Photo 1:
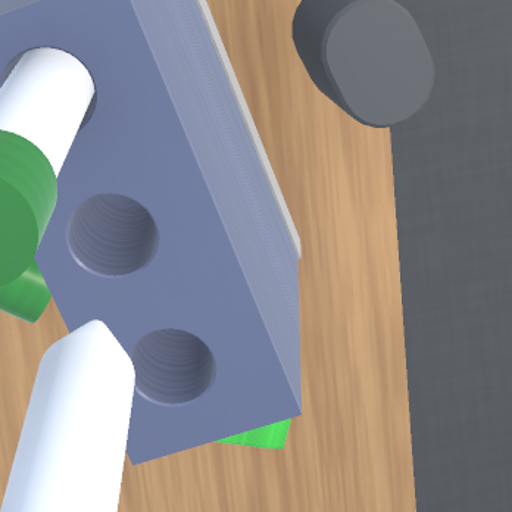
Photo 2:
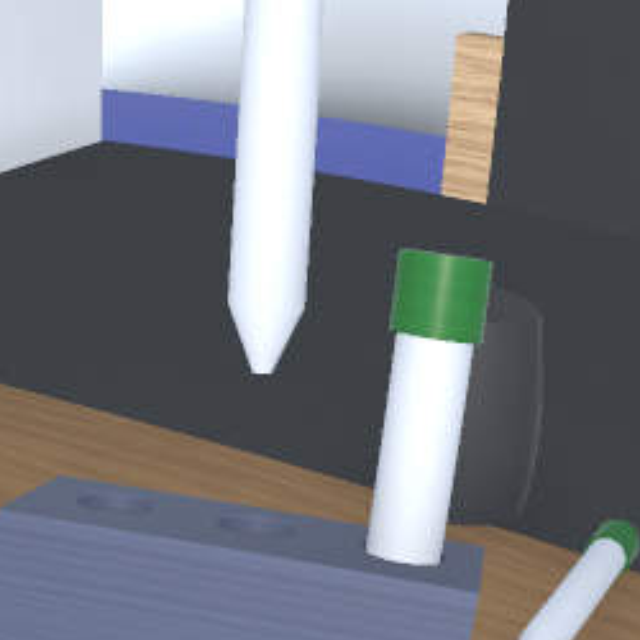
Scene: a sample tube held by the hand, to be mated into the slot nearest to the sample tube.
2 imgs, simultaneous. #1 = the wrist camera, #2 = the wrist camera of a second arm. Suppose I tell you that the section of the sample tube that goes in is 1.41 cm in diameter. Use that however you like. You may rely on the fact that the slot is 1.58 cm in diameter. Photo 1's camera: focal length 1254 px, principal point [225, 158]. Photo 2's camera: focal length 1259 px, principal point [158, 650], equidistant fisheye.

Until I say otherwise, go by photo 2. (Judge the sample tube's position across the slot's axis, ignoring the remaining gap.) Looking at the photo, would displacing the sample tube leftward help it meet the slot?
No
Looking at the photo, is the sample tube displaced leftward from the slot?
Yes
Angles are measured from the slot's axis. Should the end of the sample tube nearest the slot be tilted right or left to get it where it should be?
left
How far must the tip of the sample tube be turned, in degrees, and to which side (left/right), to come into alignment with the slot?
2.7 degrees, left
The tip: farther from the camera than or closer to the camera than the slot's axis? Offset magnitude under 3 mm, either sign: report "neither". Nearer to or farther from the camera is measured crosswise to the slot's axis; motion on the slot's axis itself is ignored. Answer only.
neither
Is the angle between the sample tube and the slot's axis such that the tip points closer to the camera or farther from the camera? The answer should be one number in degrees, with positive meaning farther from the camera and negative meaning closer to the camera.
0.4
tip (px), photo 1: [95, 329]
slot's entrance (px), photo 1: [112, 236]
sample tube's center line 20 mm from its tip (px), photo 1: [80, 404]
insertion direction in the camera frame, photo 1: [0.04, -0.36, 0.93]
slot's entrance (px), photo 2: [257, 525]
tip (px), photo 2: [261, 372]
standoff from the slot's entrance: 0.0292 m
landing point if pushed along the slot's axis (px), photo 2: [244, 523]
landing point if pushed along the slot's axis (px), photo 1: [118, 248]
